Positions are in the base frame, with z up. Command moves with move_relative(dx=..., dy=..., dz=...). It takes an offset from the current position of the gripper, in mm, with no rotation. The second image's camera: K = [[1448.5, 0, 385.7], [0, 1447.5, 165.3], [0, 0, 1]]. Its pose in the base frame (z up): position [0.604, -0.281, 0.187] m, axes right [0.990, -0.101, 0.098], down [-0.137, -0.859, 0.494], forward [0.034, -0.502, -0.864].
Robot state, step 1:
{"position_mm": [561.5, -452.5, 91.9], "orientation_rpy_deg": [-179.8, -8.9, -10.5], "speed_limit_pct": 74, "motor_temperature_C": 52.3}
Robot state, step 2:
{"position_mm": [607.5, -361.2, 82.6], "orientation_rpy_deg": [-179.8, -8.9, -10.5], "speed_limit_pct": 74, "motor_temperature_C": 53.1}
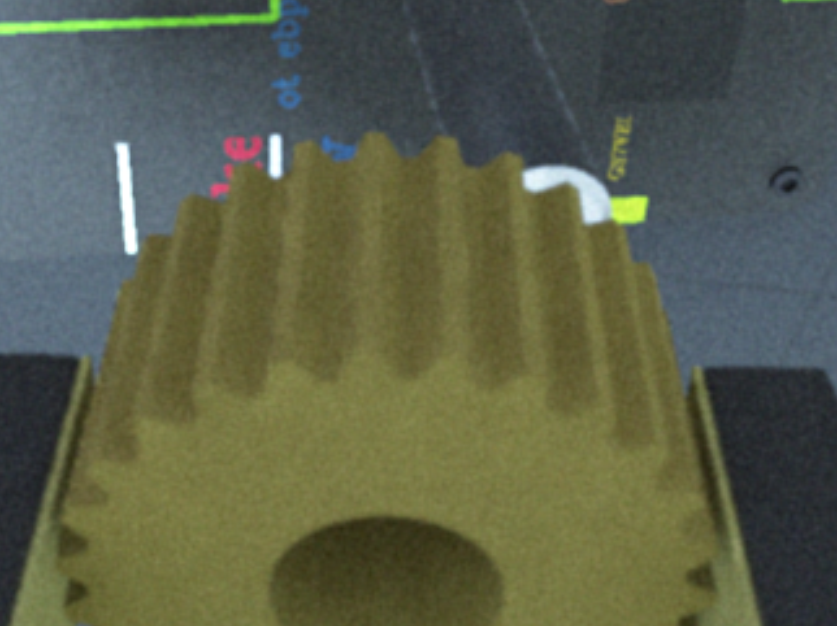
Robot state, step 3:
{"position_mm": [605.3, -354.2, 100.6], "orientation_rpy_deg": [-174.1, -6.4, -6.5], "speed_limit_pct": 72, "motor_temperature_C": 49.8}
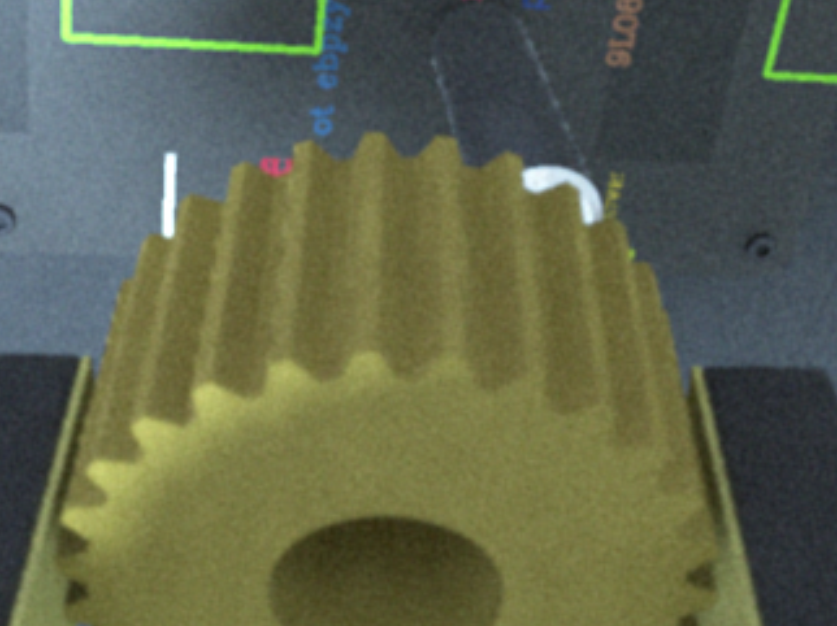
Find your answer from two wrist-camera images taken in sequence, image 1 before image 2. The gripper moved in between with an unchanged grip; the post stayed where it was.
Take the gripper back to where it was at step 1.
move_relative(dx=-43.8, dy=-98.3, dz=-8.7)
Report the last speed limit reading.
72%
